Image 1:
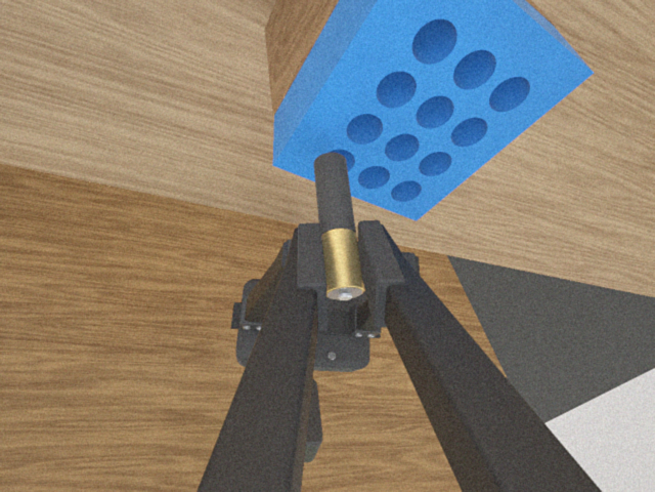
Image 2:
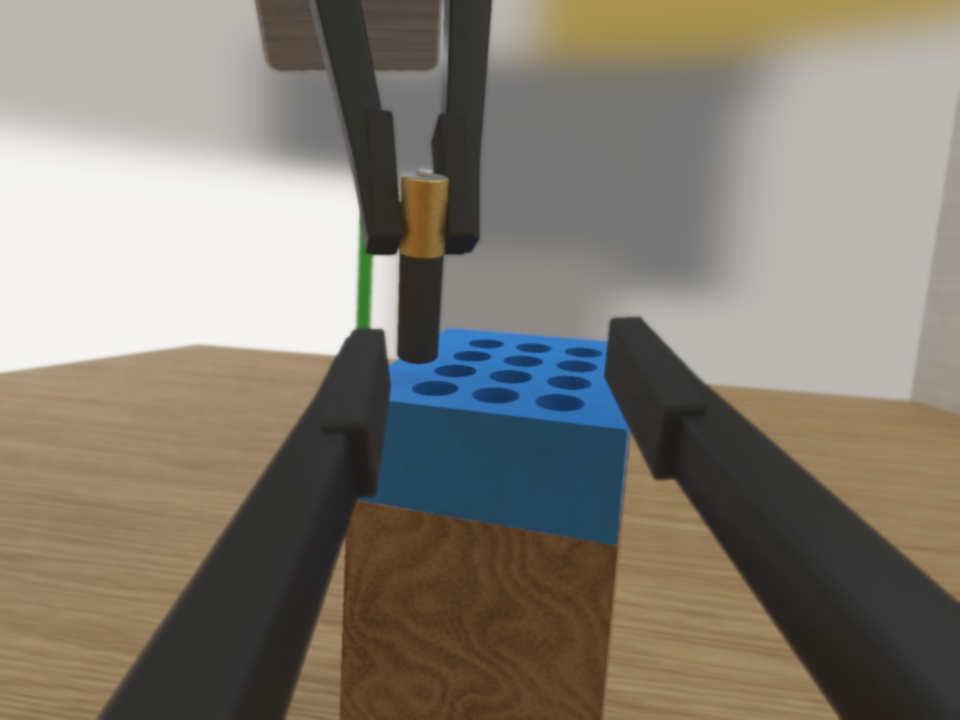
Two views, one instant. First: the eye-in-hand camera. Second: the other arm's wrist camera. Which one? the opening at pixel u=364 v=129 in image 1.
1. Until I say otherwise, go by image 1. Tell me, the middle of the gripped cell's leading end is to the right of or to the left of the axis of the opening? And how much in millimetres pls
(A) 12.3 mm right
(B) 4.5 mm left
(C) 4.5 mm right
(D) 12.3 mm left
D

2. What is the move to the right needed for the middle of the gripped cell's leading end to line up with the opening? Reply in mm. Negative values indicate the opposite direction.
+12.3

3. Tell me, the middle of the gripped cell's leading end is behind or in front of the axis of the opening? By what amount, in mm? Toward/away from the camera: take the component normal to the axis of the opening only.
behind, 4.9 mm

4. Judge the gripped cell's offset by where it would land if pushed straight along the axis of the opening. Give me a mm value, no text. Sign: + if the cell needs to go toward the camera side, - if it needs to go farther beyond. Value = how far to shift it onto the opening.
4.9

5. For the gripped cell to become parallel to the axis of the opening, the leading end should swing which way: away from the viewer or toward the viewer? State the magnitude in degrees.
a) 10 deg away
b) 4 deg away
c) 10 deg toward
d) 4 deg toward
a

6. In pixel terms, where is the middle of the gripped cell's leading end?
x=329, y=162

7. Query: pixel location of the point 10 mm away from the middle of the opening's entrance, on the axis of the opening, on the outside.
x=368, y=150

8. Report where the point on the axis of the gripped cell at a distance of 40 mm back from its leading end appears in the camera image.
x=343, y=280

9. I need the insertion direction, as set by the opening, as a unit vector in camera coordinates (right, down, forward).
[-0.06, -0.81, 0.58]

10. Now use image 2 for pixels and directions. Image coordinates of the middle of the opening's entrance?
x=455, y=370

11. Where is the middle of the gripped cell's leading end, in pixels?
x=417, y=356

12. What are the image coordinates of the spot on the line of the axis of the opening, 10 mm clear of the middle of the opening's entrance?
x=455, y=335

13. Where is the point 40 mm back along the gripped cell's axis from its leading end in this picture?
x=424, y=194

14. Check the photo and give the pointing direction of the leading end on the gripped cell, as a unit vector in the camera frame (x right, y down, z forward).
[-0.08, 0.90, 0.43]

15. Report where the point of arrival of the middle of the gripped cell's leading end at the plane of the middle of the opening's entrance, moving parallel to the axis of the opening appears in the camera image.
x=417, y=381

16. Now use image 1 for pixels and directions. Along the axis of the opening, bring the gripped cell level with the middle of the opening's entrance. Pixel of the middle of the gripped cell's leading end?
x=328, y=148

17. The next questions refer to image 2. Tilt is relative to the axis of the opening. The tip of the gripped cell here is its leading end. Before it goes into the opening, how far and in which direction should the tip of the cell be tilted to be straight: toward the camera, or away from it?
9° toward the camera

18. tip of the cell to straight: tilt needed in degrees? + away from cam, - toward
-9°

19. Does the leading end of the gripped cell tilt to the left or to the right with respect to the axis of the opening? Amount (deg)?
left, 3 deg

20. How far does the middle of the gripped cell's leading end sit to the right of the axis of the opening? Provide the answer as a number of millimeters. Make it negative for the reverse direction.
-9.9

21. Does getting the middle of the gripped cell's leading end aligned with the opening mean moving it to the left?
no
